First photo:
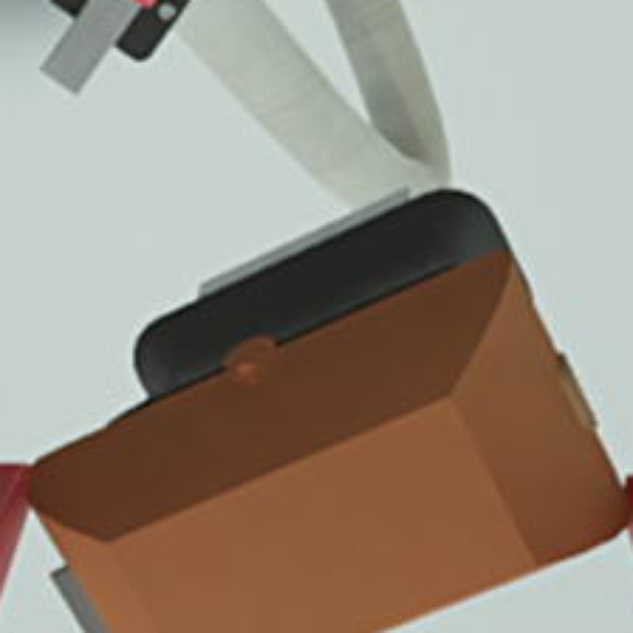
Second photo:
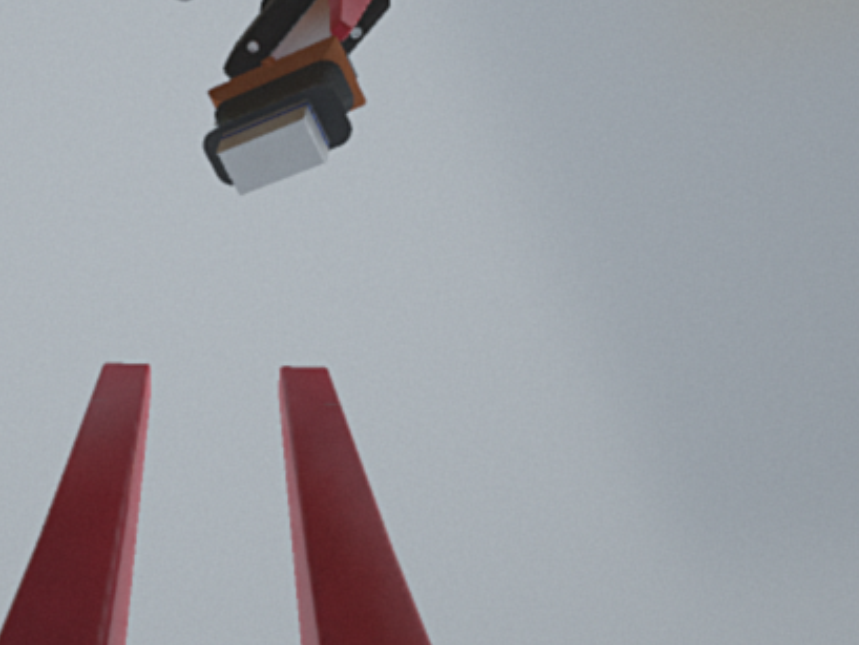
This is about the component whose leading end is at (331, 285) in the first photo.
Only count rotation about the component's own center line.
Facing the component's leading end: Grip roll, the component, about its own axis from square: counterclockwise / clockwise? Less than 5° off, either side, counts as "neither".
clockwise

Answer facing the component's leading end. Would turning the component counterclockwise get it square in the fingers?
yes

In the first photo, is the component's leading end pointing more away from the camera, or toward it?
away

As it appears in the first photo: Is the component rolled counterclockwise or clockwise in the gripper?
counterclockwise
